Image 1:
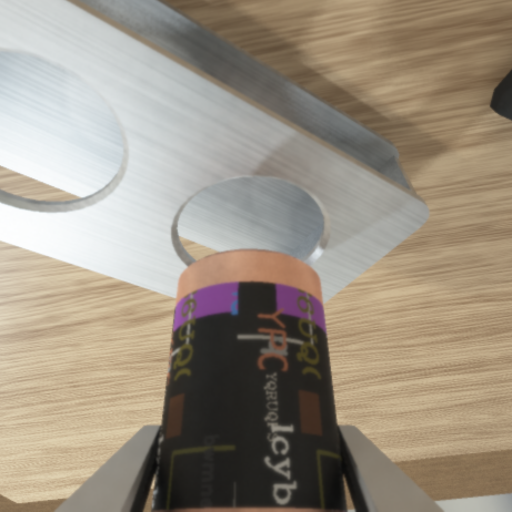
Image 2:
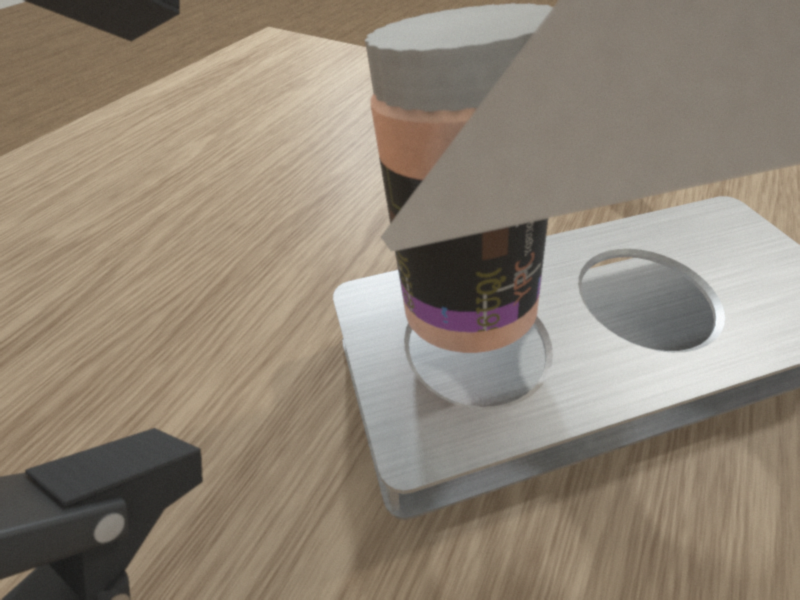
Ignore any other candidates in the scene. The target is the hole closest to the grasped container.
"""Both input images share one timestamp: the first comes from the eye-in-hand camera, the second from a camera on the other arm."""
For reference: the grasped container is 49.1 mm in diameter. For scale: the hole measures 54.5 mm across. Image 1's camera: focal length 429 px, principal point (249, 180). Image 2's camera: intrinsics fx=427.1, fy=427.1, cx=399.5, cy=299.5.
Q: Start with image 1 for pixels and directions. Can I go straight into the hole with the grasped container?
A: Not yet. Swing the grasped container's tail end 2.9° right and 10.4° toward the camera, pivoting on its leading end. Move the grasped container 6 mm toward the camera. Then guide it straight in.
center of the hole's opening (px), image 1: (251, 237)
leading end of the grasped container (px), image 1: (249, 282)
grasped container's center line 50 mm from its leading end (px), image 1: (249, 449)
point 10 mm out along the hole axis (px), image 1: (252, 258)
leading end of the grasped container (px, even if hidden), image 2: (469, 307)
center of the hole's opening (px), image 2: (477, 341)
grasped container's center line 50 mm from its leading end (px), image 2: (466, 186)
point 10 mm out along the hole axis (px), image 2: (480, 326)
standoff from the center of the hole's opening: 15 mm
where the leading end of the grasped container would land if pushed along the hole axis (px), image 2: (465, 330)
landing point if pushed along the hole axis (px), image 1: (247, 249)
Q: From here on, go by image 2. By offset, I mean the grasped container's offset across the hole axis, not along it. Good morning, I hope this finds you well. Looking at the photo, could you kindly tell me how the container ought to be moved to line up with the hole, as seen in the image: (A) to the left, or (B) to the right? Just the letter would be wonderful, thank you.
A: B
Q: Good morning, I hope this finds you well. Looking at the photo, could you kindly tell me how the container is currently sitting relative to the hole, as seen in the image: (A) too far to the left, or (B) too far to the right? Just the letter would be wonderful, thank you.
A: A
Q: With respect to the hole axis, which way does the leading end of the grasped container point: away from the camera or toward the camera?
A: toward
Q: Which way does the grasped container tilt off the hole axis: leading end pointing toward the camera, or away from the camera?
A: toward
